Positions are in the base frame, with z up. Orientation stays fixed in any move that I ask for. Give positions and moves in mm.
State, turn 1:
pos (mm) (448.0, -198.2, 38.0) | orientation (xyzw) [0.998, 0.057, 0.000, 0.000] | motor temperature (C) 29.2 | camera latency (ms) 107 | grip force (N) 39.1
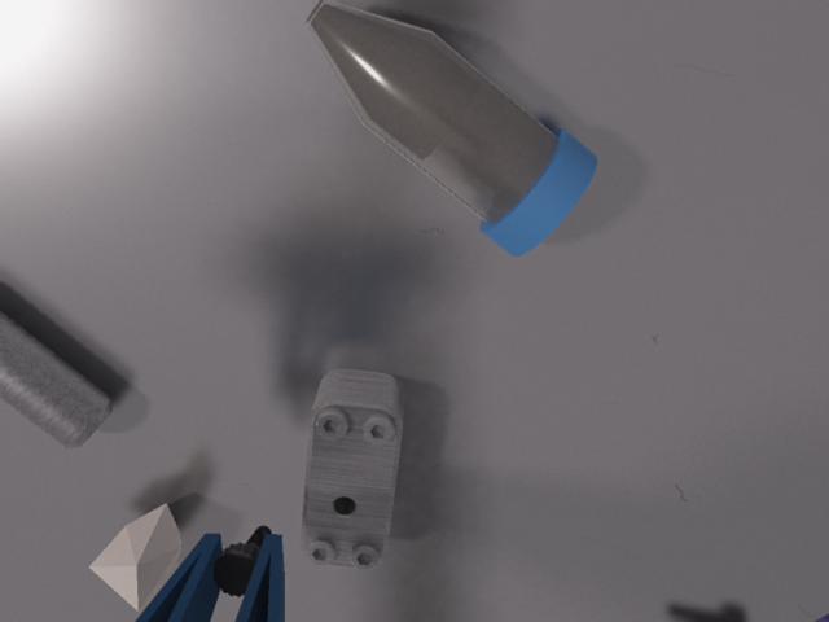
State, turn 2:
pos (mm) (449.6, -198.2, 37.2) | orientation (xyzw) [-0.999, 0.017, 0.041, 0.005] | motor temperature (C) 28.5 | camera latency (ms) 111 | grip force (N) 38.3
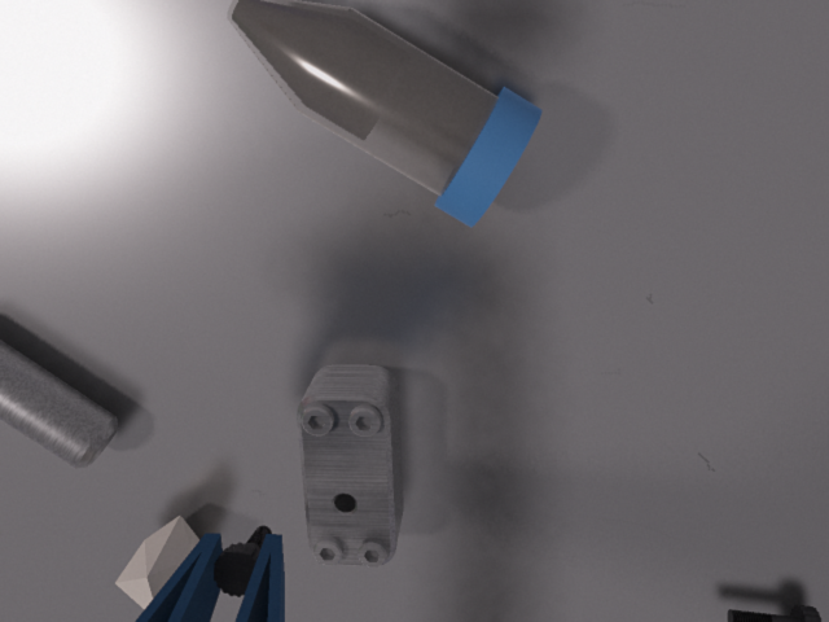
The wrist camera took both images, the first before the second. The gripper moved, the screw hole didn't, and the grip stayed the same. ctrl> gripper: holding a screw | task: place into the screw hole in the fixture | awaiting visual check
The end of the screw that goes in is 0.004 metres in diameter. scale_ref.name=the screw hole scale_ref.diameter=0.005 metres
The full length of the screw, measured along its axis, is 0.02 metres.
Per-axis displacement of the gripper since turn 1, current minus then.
(1.6, 0.0, -0.8)
